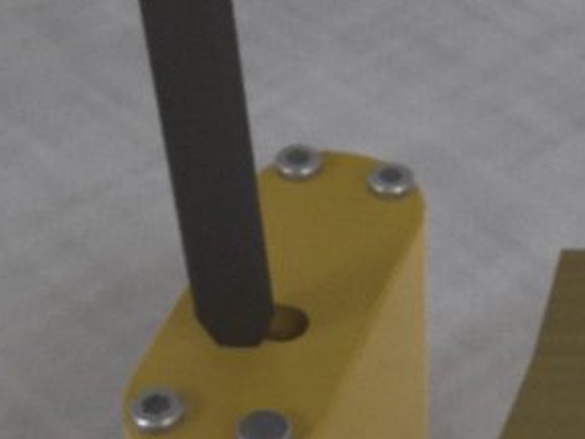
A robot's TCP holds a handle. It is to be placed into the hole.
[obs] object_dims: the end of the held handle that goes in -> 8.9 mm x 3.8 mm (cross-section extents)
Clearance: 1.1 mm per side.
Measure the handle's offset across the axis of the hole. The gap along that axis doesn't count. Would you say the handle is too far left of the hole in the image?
Yes

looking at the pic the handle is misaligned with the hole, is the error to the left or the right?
to the left

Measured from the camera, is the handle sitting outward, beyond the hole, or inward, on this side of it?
Inward

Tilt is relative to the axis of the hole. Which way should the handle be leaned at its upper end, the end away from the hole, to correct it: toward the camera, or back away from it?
Toward the camera

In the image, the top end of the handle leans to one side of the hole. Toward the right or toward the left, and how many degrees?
Toward the left, 2°

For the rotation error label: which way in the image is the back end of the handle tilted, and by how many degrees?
Left, 2°

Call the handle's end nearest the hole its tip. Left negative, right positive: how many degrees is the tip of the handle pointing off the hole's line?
2°

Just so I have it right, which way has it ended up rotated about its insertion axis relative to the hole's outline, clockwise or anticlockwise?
Anticlockwise

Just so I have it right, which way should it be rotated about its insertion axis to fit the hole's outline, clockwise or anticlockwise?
Clockwise
